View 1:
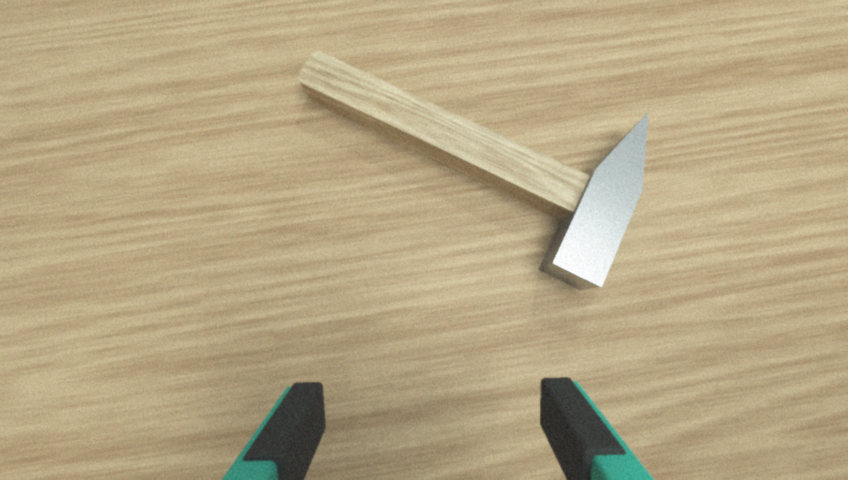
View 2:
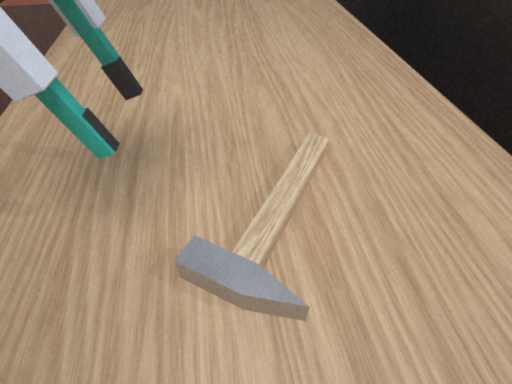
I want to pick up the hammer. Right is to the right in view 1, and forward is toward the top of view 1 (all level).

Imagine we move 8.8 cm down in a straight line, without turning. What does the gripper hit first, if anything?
Nothing
